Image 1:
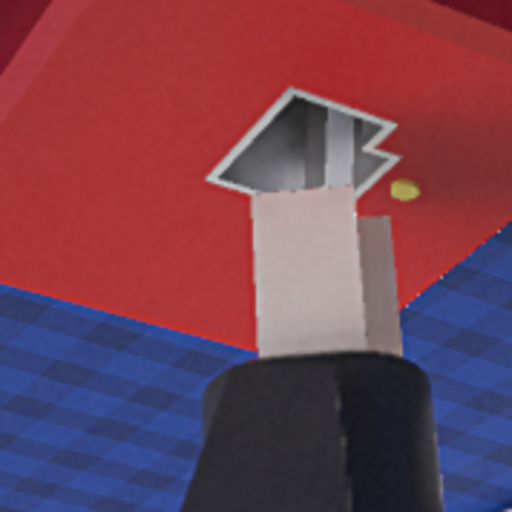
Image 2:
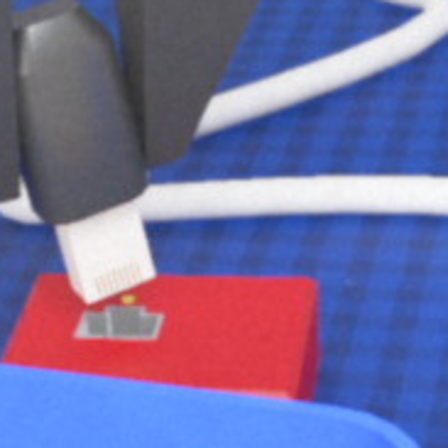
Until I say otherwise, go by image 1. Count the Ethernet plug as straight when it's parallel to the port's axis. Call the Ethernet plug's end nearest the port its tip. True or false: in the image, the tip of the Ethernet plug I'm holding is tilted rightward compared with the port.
False

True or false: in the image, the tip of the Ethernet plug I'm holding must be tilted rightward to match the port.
True

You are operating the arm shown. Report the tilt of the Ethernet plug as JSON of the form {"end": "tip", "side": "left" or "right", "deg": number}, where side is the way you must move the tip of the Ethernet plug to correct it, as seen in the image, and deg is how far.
{"end": "tip", "side": "right", "deg": 4.6}

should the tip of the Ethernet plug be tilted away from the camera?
no

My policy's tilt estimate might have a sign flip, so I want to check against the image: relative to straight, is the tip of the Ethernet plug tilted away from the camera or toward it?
The tip is tilted away from the camera.

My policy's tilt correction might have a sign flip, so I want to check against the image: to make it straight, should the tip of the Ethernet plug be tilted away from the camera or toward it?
The tip should be tilted toward the camera.

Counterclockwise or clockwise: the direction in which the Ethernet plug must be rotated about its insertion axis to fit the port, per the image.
clockwise

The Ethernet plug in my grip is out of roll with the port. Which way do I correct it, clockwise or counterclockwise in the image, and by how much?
Clockwise, by 32.3°.

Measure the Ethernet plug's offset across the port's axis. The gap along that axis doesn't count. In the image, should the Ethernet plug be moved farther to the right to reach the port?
No

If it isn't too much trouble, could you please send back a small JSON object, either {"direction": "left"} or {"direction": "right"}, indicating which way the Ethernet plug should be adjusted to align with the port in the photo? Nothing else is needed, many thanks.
{"direction": "left"}

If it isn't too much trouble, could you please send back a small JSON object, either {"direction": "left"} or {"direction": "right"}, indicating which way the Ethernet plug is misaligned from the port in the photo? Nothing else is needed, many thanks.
{"direction": "right"}
